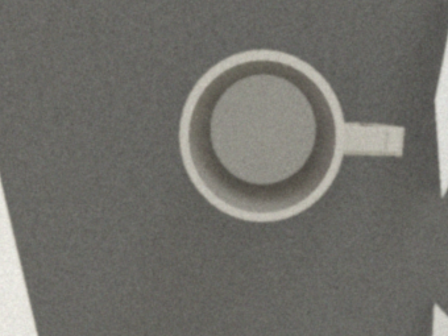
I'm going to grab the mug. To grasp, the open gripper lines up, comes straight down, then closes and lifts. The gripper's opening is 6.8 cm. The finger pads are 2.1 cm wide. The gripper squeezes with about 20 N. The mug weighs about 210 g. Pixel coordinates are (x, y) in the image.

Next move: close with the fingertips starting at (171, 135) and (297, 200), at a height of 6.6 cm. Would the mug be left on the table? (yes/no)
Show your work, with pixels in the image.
Way in: a finger hits the mug at (314, 192).
Answer: yes
